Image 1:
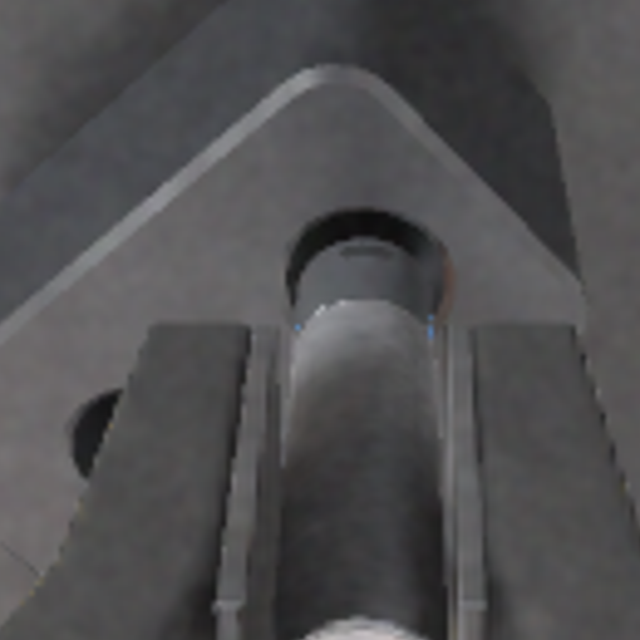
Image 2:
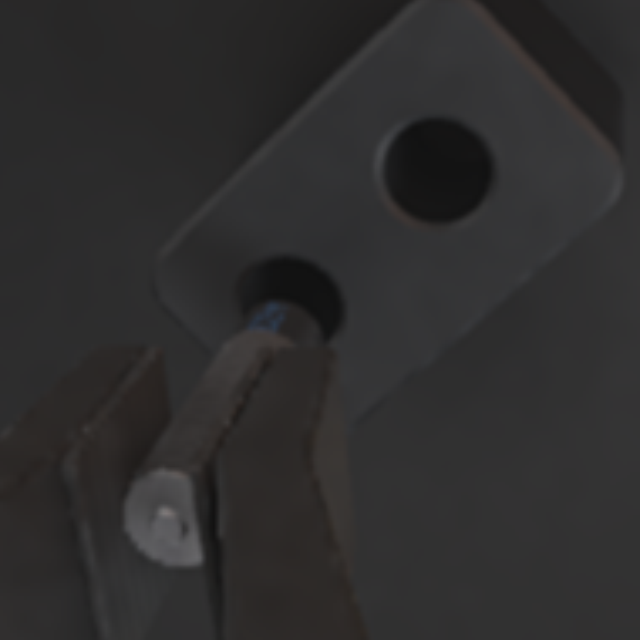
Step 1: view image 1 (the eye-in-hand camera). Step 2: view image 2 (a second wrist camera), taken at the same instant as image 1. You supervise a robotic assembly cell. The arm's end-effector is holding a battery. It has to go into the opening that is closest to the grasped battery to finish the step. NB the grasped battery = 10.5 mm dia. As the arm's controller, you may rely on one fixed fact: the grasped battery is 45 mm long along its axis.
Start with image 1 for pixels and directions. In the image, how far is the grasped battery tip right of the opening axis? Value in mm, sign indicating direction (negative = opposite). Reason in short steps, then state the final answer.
Tip at (363, 294), opening at (365, 285)
Gap along the axis ≈ 4.9 mm
Pushed straight in, it lands at (365, 263)
Its miss has a component of 1.4 px left
Scale that way ≈ 12.28 px/mm
Offset = 1.4 / 12.28 = 0.1 mm
Answer: -0.1

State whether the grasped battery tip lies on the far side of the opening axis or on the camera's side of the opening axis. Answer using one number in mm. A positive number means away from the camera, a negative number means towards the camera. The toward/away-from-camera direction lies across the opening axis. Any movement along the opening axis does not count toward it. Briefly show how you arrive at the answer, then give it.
Image 1: tip at (363, 294), opening at (365, 285)
Image 2: tip at (281, 340), opening at (289, 309)
Let g be the gap along the axis, d the offset away from image 1's camera, and s the offset to the right in image 1
s ≈ -0.1 mm
In image 1 it looks 0.7 mm out along the axis: 0.51 g + 0.86 d = 0.7
In image 2 it looks 3.7 mm out along the axis: 0.43 g - 0.77 d + 0.48 s = 3.7
Solving: g = 4.9 mm, d = -2.1 mm
Answer: -2.1
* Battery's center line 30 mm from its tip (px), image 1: (361, 536)
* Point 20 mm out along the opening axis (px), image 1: (360, 427)
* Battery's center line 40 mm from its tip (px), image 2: (183, 501)
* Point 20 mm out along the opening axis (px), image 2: (248, 375)
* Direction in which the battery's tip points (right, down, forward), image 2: [0.01, -0.34, 0.94]
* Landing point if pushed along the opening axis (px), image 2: (290, 324)
